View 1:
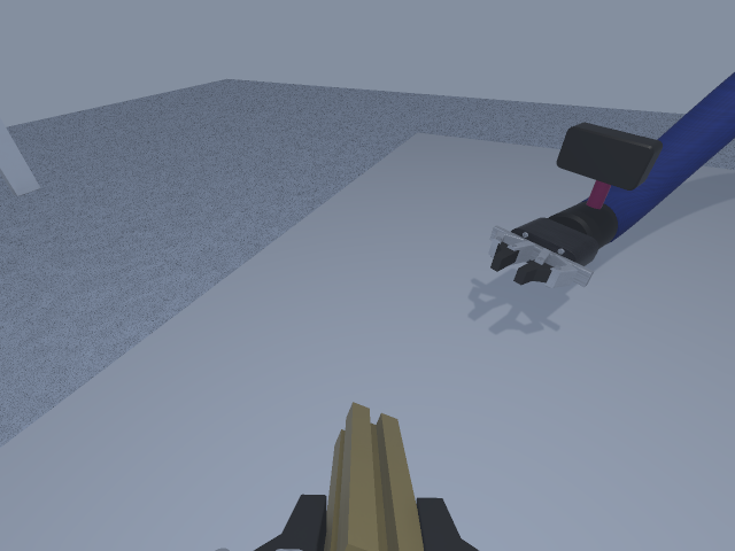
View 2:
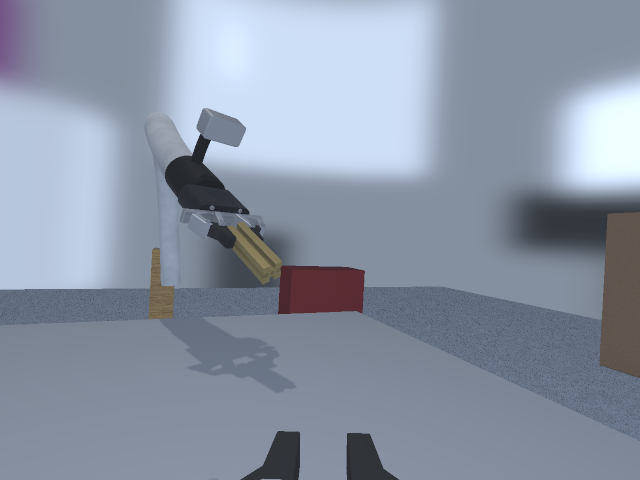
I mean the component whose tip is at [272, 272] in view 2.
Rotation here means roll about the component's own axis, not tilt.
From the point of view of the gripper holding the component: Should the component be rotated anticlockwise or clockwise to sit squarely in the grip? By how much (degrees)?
22° anticlockwise

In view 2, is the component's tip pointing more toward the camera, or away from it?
toward
